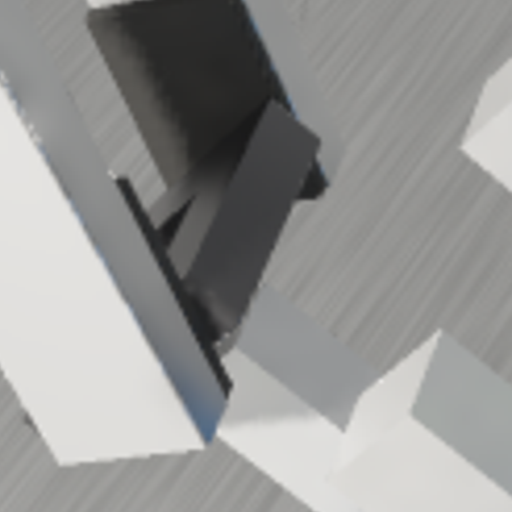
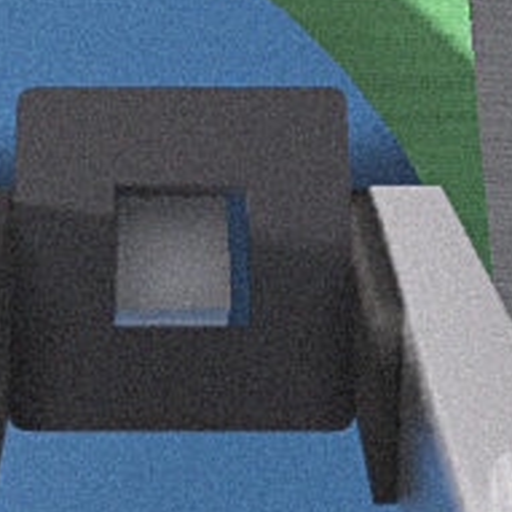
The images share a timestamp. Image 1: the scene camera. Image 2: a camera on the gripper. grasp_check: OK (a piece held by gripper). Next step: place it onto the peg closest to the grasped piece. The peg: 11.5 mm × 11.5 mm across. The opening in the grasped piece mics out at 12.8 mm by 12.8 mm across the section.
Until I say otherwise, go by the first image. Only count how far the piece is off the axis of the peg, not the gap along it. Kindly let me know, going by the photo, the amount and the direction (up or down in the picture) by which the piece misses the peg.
Up, 2.0 mm

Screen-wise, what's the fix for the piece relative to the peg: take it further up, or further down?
Take it further down on the screen.

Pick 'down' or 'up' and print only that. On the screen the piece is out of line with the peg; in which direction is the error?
up
